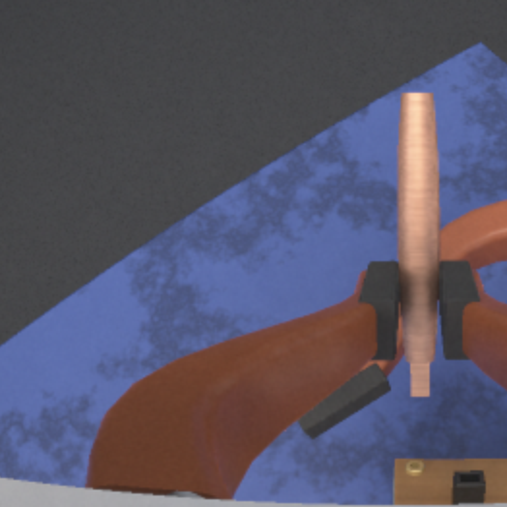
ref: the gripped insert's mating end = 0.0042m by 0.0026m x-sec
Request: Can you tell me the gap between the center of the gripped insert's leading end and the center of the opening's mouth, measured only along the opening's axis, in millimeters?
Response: 25

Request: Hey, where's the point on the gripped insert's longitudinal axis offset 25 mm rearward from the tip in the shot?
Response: [419, 289]

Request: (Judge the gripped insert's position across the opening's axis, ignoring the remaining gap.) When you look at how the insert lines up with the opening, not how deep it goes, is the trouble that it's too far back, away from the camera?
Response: No

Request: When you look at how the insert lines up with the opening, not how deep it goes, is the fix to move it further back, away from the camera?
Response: Yes

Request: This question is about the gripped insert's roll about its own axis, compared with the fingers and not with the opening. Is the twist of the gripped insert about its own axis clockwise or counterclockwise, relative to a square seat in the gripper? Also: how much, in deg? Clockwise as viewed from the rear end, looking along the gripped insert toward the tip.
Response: Can't tell exactly from this view: somewhere between 21° clockwise and 22° counterclockwise. A closer look or another angle would help.

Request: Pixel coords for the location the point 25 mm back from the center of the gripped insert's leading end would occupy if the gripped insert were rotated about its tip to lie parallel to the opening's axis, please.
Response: [424, 294]

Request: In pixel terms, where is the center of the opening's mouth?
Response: [469, 477]

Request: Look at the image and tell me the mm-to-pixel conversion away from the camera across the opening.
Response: 2.5

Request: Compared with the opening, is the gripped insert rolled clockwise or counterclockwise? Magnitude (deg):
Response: Hard to tell from this view: probably between 25° clockwise and 19° counterclockwise. I'd look again from closer, or from another side.

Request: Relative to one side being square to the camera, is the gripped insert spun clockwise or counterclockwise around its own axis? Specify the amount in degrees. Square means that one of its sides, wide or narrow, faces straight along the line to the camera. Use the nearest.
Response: Can't tell exactly from this view: probably between 11° clockwise and 32° counterclockwise. A closer look or another angle would help.

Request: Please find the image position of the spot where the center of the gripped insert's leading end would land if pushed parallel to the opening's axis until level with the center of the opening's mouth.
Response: [416, 477]

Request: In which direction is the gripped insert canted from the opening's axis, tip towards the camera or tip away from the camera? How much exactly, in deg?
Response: 7° towards

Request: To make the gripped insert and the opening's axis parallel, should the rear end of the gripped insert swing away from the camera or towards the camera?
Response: towards

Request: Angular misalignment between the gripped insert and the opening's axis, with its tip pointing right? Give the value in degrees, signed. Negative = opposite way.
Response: +3

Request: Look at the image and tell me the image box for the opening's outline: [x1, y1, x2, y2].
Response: [459, 473, 479, 481]

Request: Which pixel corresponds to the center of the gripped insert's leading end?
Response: [420, 393]

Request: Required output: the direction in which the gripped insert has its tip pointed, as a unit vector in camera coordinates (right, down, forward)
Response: [0.01, 0.96, 0.27]

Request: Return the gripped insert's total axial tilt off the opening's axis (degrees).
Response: 7
